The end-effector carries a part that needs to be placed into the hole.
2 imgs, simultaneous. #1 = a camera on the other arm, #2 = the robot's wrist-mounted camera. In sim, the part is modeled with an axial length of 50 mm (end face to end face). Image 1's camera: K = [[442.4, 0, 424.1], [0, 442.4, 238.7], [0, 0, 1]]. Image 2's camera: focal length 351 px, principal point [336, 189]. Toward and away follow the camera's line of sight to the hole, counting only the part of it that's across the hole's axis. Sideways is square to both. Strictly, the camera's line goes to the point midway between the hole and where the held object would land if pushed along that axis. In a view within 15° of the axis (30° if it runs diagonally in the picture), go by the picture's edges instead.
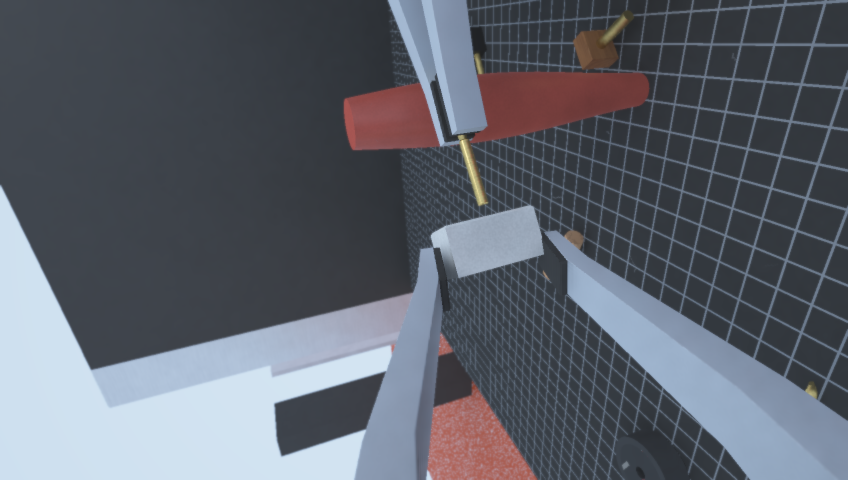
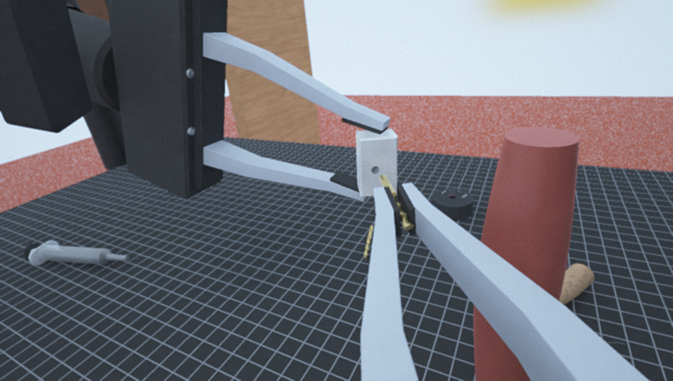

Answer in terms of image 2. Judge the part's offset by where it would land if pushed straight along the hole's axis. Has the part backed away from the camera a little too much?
Yes
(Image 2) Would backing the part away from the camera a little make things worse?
Yes
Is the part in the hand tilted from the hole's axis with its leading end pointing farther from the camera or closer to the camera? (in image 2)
farther
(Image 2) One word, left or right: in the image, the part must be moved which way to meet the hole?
left
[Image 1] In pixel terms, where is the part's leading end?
[483, 204]
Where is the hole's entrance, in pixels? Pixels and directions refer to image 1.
[483, 218]
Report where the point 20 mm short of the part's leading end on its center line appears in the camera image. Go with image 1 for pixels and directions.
[466, 147]
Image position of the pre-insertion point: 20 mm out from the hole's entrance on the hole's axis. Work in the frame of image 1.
[467, 159]
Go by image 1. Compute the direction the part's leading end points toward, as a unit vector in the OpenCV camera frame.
[0.28, 0.96, -0.05]
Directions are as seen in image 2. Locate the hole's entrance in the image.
[375, 170]
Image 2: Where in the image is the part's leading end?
[383, 177]
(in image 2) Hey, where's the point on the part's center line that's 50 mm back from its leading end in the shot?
[408, 227]
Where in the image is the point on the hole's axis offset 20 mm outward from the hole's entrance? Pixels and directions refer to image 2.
[382, 186]
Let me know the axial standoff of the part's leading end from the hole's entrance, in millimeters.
4.6 mm
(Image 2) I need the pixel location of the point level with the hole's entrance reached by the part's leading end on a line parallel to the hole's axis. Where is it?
[381, 174]
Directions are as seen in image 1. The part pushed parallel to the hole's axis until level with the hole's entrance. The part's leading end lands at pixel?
[487, 218]
